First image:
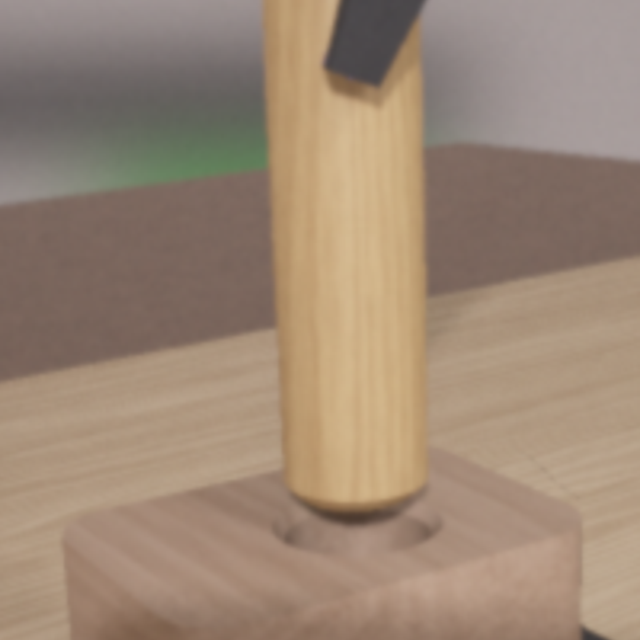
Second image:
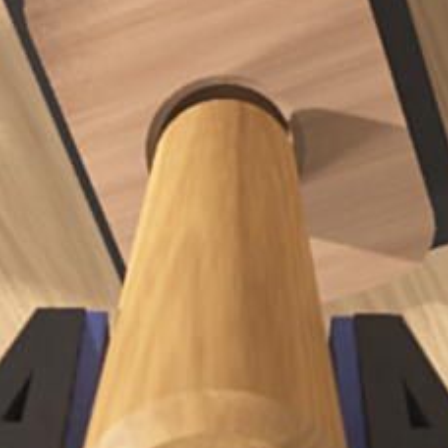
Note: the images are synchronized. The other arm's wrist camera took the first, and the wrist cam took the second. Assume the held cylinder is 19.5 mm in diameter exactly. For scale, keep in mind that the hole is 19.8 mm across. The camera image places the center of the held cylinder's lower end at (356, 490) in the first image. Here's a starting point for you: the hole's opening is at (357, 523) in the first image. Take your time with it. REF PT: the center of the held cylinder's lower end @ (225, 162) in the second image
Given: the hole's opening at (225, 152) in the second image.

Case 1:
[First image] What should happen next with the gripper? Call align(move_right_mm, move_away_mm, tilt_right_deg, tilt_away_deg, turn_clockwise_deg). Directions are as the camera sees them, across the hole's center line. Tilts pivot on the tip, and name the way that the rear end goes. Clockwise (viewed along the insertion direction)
align(0.0, 0.0, 0, 0, 0)
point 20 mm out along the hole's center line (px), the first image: (353, 381)
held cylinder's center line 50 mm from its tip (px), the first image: (344, 115)
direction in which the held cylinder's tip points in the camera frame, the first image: [0.02, 0.96, 0.28]
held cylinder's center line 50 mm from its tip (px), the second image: (220, 323)
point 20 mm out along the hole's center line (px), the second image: (224, 199)
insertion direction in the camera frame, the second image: [-0.03, -0.30, 0.95]
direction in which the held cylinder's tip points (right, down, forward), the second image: [-0.03, -0.30, 0.95]
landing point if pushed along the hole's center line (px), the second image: (225, 152)
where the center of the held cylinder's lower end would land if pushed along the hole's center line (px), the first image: (357, 523)
